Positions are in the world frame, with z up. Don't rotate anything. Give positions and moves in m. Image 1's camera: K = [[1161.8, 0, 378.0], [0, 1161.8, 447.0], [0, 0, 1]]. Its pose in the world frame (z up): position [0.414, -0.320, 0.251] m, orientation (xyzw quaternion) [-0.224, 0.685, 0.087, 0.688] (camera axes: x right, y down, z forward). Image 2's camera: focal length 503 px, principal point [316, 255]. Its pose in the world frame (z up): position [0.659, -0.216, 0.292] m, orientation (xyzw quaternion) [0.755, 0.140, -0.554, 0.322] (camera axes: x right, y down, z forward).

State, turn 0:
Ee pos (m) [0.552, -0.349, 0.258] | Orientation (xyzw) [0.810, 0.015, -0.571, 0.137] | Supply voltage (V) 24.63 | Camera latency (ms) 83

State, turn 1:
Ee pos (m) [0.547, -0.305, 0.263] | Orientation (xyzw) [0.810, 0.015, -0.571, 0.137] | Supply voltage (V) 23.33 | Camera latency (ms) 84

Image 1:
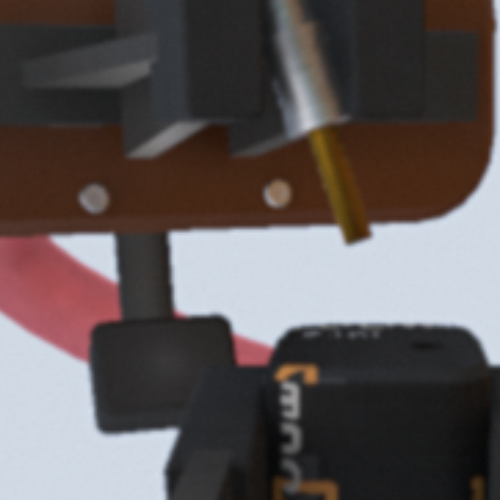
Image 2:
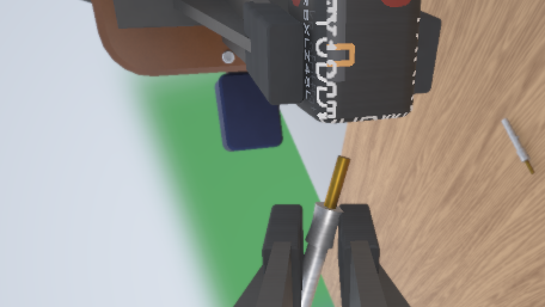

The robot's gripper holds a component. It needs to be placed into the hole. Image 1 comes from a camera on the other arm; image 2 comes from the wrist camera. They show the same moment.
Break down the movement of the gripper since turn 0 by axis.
[-0.005, 0.044, 0.005]

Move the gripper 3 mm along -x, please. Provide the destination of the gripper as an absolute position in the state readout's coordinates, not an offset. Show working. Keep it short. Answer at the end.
Now at [0.547, -0.305, 0.263]
Move by [-0.003, 0.000, 0.000]
x: 0.547 - 0.003 = 0.544
y: -0.305 + 0.000 = -0.305
z: 0.263 + 0.000 = 0.263
=> [0.544, -0.305, 0.263]
